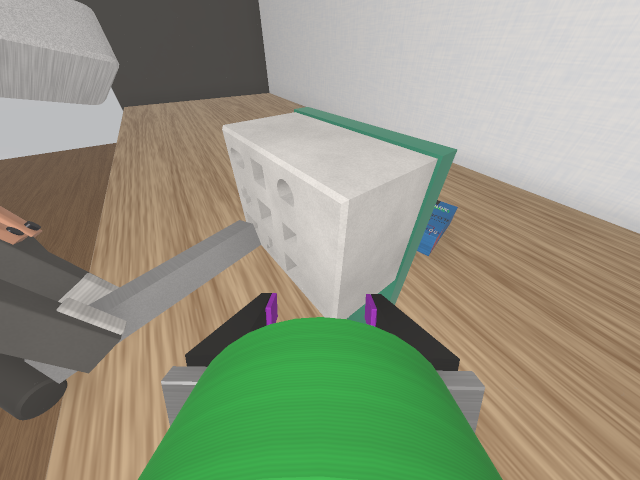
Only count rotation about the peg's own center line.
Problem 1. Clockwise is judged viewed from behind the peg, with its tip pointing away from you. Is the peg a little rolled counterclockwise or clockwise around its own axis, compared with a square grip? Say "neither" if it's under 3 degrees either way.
Clockwise
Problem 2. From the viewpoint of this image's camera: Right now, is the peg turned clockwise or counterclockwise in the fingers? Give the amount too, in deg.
7.8 degrees clockwise
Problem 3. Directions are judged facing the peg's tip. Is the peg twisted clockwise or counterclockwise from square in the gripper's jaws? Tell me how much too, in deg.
7.8 degrees counterclockwise
